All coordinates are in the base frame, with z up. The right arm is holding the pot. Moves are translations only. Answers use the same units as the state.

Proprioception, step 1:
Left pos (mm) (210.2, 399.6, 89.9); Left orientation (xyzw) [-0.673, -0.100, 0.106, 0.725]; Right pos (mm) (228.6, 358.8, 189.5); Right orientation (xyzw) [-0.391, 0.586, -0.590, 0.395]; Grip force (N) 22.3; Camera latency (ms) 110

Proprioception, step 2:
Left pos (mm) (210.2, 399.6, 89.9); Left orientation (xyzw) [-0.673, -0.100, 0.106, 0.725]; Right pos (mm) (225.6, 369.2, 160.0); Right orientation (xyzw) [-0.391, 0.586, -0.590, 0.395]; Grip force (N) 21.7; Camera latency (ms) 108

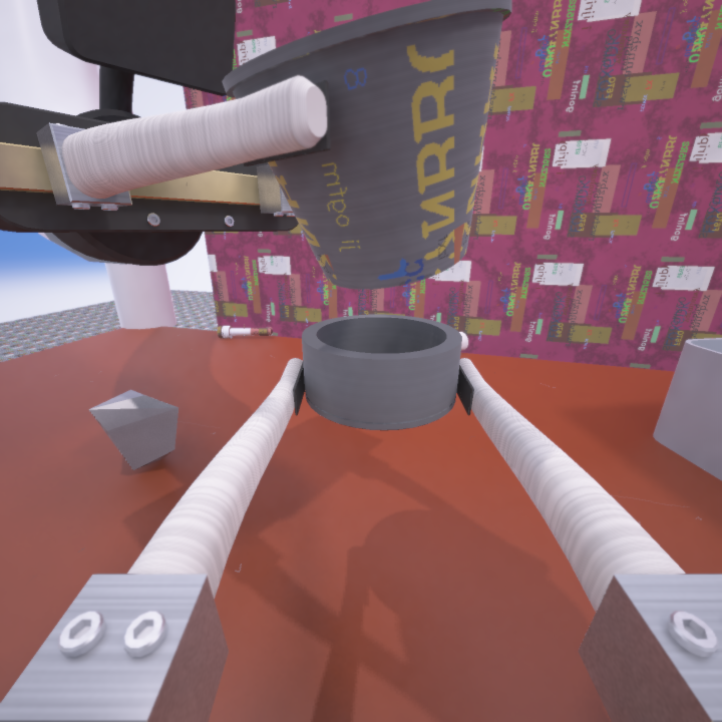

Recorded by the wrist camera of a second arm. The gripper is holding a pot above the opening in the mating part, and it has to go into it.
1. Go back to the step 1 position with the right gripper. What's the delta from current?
(3.0, -10.4, 29.5)

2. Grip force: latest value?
21.7 N
